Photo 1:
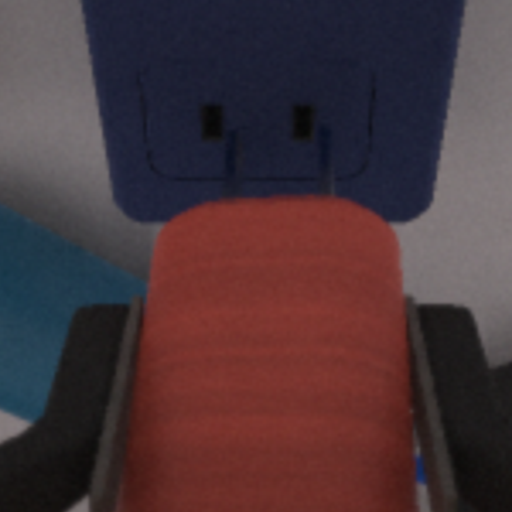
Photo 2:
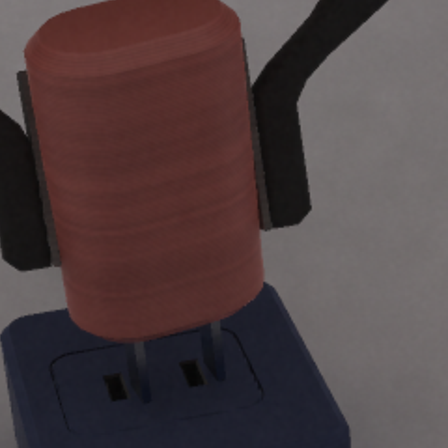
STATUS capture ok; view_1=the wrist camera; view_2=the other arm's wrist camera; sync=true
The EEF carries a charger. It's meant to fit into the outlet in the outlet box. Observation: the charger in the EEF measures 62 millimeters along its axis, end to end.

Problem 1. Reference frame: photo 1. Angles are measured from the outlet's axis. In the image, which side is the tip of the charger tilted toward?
Right
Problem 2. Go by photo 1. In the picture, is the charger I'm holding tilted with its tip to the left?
No
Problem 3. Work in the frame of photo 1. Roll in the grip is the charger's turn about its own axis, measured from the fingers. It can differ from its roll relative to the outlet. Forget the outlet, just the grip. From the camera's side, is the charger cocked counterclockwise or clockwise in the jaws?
counterclockwise
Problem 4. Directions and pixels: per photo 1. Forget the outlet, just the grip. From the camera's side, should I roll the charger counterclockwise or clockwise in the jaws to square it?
clockwise
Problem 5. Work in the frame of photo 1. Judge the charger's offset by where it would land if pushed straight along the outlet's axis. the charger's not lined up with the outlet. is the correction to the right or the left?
to the left
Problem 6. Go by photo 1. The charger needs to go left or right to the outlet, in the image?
Left
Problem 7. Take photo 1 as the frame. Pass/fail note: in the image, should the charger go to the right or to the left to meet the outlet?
To the left
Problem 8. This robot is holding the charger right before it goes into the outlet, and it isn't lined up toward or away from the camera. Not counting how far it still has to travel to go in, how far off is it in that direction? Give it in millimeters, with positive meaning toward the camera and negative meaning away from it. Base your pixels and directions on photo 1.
-2.9 mm
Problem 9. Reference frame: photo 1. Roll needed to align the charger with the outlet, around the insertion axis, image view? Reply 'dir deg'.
cw 8
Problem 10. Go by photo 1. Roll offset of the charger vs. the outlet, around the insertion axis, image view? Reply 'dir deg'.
ccw 8
